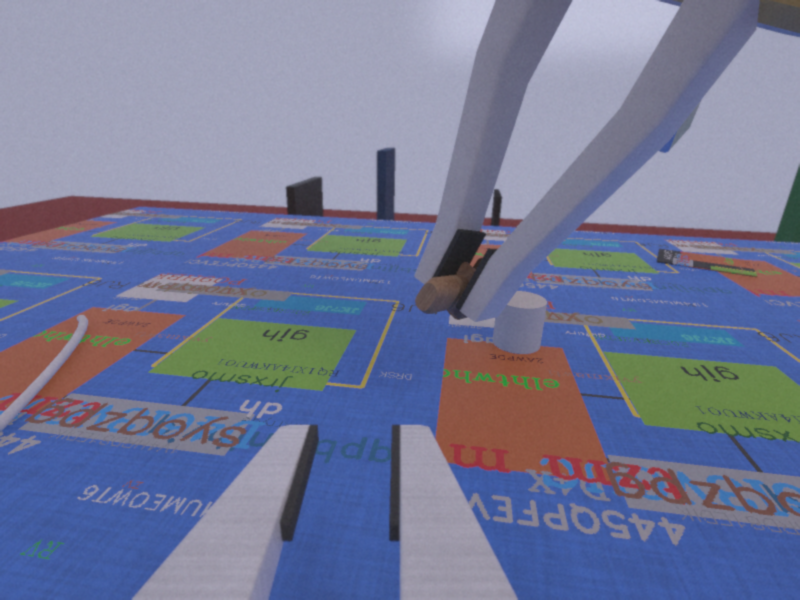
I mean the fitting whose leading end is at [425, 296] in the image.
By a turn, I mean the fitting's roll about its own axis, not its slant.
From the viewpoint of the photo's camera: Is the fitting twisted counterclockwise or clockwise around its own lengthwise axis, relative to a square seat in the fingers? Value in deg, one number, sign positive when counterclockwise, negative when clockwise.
-6
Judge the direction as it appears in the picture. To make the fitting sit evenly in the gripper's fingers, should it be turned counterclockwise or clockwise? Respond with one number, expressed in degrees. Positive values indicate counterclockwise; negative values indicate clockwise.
+6
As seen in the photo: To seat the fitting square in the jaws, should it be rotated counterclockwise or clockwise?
counterclockwise
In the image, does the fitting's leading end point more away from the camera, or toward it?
toward
